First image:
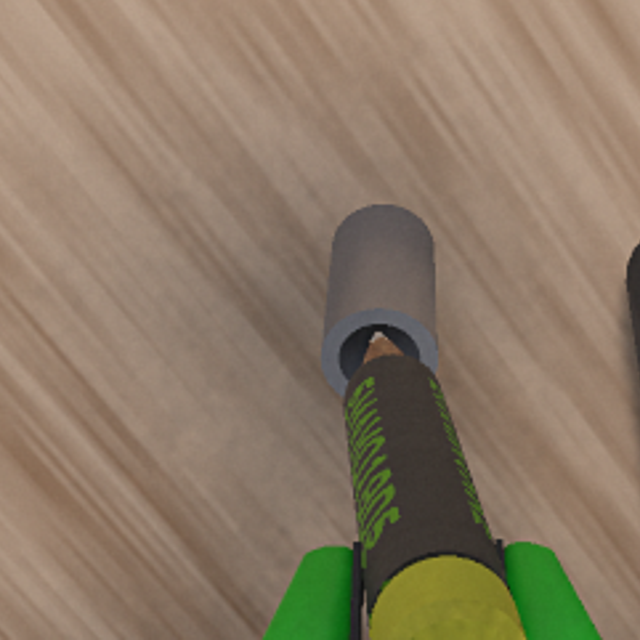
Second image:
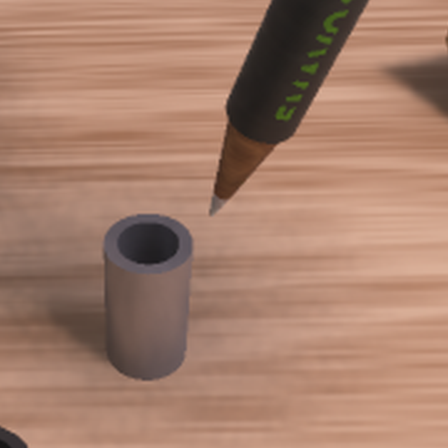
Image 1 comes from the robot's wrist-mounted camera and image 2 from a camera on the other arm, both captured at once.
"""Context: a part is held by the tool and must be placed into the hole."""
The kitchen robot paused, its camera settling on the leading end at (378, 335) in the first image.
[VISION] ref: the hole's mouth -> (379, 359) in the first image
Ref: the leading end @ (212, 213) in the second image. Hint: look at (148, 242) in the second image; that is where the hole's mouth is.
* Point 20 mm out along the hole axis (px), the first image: (376, 446)
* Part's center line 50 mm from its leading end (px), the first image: (411, 483)
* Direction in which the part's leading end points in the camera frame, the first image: [-0.08, -0.05, 0.99]
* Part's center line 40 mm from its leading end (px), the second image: (293, 52)
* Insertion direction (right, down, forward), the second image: [0.04, 0.69, 0.72]
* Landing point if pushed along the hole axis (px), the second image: (207, 267)
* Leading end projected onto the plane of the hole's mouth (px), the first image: (380, 282)
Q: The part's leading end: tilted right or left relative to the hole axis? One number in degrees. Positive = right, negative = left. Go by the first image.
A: -4
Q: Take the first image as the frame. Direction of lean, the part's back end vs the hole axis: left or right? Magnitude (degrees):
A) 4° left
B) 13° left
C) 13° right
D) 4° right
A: D
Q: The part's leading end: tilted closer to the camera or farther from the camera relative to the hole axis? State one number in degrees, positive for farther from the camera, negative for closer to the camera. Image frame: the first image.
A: 18
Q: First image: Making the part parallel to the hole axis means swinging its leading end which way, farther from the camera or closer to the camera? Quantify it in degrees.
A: Closer, 18°
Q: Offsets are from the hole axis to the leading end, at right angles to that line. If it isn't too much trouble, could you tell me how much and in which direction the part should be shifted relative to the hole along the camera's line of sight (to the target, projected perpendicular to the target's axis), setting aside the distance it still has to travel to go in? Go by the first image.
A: 13.1 mm away from the camera
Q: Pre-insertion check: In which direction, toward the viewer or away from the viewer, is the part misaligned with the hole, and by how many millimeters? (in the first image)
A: Toward the viewer, 13.1 mm
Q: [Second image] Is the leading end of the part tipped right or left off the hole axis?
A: Left
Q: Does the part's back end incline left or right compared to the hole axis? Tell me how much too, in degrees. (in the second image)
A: Right, 13°
